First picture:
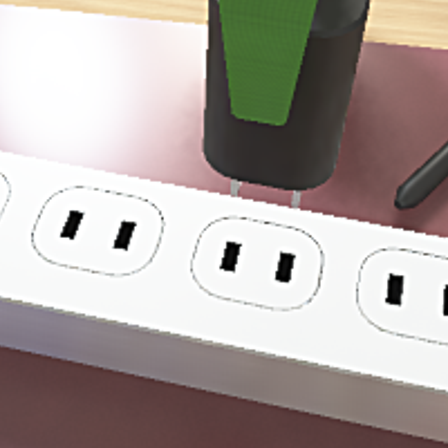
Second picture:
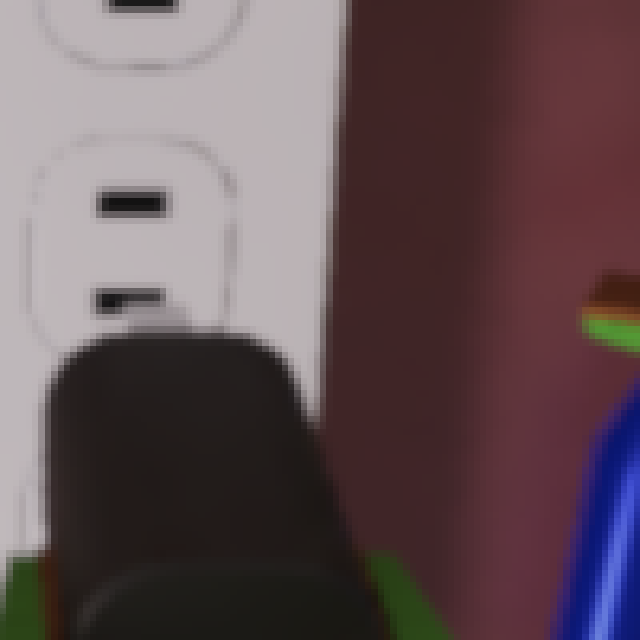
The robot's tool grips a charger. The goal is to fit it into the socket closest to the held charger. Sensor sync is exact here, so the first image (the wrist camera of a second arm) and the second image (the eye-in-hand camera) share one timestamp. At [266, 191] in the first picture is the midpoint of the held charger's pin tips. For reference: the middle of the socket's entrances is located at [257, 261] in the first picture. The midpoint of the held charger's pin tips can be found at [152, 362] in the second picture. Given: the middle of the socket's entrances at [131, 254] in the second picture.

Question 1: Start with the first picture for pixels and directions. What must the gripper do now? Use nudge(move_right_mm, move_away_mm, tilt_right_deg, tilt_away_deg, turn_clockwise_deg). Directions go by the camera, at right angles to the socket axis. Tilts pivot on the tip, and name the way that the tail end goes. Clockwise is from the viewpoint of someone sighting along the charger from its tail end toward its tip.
nudge(0.0, 0.0, 0, 0, 0)

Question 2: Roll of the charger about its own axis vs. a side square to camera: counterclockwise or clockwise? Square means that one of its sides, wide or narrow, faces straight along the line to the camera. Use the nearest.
Clockwise
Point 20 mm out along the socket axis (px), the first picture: [264, 207]
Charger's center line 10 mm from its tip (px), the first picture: [270, 160]
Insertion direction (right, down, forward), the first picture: [-0.04, 0.63, 0.78]
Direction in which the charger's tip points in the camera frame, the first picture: [-0.04, 0.62, 0.78]
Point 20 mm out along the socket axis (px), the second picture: [148, 337]
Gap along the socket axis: 25 mm
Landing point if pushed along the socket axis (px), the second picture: [131, 254]
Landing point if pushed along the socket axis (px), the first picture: [257, 261]
